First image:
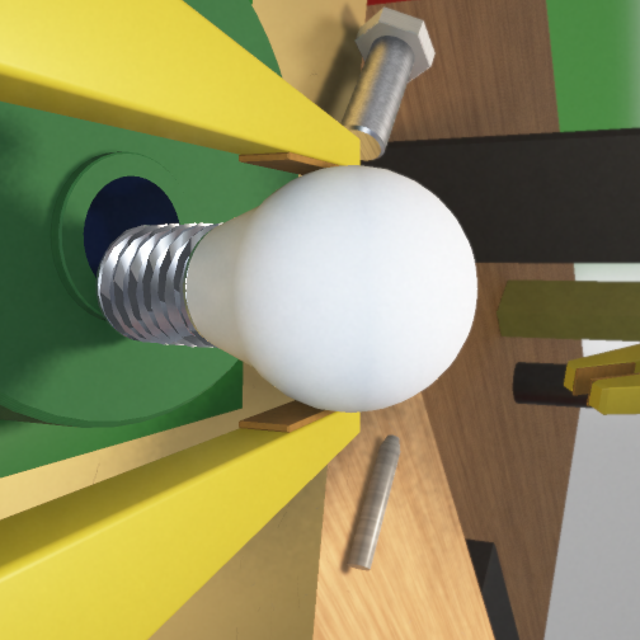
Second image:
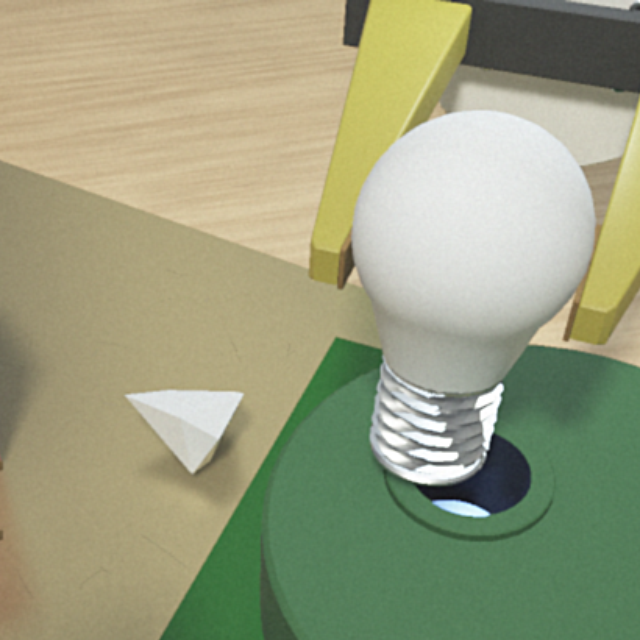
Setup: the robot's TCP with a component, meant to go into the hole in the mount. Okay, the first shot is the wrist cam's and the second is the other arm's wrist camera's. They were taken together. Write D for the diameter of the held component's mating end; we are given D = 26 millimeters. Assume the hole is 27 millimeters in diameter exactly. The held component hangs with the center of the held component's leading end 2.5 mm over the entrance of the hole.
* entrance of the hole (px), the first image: (136, 237)
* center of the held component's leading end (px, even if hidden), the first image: (146, 283)
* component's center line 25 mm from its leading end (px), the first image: (234, 285)
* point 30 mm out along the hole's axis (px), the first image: (253, 236)
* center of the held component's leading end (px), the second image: (426, 450)
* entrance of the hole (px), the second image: (469, 469)
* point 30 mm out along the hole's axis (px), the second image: (491, 369)
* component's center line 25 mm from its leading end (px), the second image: (444, 359)
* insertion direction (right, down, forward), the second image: [0.03, 0.69, 0.72]
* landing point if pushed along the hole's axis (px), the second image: (424, 458)
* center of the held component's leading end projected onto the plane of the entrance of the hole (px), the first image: (137, 283)
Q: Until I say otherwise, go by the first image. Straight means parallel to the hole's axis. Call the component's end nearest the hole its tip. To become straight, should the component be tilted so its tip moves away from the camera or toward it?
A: It should be tilted so its tip moves toward the camera.
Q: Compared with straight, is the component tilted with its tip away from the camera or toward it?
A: It's tilted with its tip away from the camera.
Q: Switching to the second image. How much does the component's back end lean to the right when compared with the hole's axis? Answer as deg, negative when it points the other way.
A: 1
